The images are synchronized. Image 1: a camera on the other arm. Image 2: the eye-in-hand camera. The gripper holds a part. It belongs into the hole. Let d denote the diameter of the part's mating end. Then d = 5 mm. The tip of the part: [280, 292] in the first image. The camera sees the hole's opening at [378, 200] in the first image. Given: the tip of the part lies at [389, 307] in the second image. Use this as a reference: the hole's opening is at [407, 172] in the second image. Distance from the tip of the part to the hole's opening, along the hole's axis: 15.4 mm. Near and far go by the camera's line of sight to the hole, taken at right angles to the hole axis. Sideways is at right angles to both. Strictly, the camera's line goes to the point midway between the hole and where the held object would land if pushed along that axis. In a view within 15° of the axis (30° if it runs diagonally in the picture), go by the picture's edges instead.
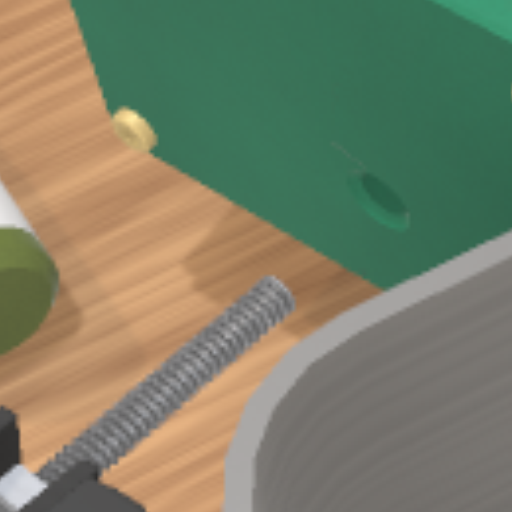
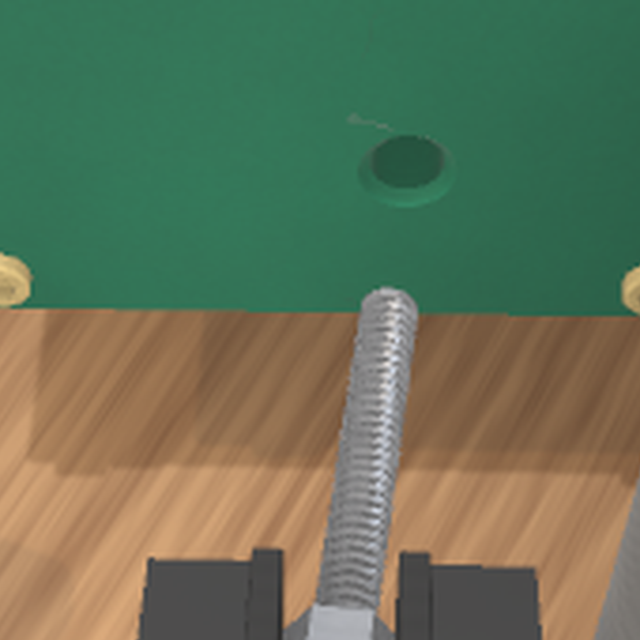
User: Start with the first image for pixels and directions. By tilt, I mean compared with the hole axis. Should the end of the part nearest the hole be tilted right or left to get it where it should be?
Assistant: left
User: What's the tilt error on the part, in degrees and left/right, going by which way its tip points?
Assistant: 7° right
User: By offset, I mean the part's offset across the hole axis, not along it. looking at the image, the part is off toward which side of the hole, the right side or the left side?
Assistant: the left side
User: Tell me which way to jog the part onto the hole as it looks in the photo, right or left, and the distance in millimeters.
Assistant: Right, 1 millimeter
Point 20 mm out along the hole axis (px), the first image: [264, 328]
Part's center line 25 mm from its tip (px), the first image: [108, 439]
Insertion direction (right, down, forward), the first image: [0.57, -0.73, 0.37]
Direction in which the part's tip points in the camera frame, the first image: [0.65, -0.64, 0.40]
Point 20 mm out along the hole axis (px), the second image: [405, 351]
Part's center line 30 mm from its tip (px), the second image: [348, 594]
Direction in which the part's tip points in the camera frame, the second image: [0.15, -0.83, 0.53]
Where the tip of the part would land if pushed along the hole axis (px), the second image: [391, 171]
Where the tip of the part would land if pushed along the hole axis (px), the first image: [368, 194]
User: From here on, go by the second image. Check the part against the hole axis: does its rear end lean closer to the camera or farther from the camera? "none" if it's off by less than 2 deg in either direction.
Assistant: Closer
